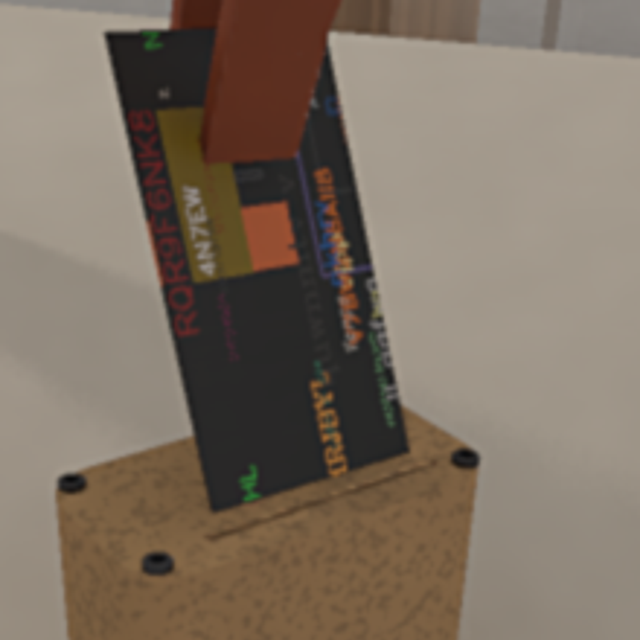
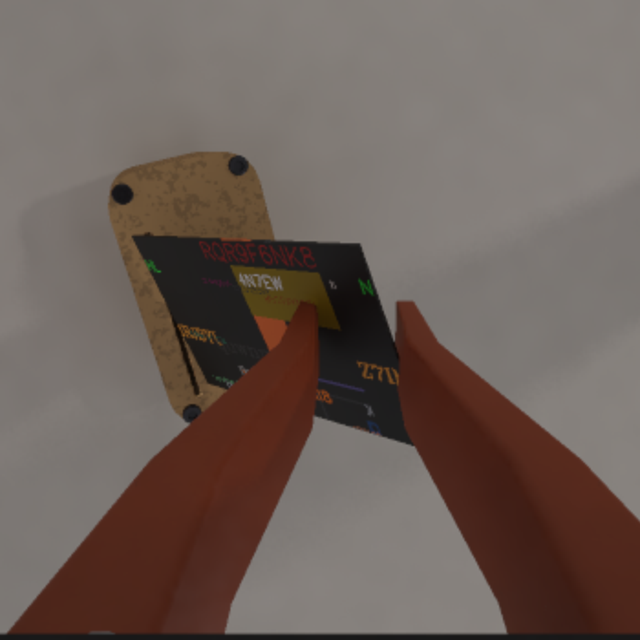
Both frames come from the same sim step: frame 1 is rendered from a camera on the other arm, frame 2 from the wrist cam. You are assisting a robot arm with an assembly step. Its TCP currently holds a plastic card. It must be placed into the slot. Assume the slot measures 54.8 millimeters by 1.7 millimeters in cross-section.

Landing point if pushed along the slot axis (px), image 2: (171, 310)
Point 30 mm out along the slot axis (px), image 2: (183, 344)

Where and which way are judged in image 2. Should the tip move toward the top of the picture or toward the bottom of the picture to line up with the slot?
Down

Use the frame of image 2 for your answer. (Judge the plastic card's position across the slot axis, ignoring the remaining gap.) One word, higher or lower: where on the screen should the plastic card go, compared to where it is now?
lower
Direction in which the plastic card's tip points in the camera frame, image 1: [0.22, 0.96, 0.15]
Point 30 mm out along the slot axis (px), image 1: (332, 358)
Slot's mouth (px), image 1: (326, 498)
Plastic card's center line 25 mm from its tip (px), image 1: (289, 354)
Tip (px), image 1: (316, 481)

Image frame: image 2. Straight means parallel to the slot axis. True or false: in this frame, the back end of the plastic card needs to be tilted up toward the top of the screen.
False

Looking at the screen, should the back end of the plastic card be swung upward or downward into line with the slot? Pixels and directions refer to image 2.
downward

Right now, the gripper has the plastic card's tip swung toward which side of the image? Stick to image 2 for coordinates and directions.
Left

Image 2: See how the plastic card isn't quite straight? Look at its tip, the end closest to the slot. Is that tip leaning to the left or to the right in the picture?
Left
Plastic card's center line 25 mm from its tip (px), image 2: (222, 323)
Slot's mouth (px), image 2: (173, 317)
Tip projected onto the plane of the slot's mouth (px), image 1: (315, 502)
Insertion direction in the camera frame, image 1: [0.03, 0.82, 0.57]
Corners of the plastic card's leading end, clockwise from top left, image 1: (216, 512), (402, 454), (406, 454), (220, 512)
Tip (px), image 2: (172, 313)

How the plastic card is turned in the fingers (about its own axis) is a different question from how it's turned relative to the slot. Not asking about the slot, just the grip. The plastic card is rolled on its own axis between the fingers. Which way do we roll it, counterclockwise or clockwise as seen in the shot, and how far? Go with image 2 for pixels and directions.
Clockwise, 27°

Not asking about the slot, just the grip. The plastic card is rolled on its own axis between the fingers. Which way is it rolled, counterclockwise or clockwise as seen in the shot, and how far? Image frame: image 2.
Counterclockwise, 27°

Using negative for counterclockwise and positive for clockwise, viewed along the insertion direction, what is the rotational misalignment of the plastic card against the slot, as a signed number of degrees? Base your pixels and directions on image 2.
-11°

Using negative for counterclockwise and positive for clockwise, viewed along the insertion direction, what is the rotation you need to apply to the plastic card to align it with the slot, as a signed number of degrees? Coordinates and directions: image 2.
+11°
